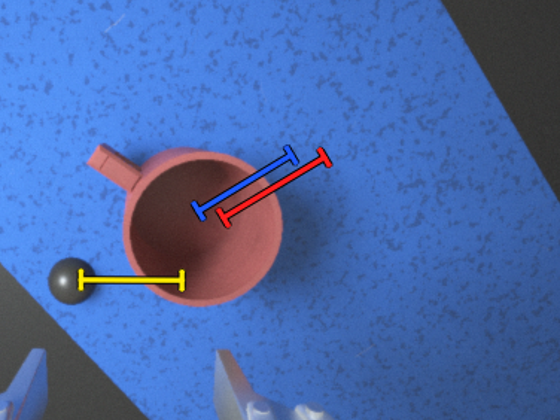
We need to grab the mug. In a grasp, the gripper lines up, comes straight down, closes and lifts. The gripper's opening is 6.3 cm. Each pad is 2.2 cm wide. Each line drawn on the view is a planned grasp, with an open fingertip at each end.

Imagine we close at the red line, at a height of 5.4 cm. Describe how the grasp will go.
It's held firmly, and lifts cleanly.
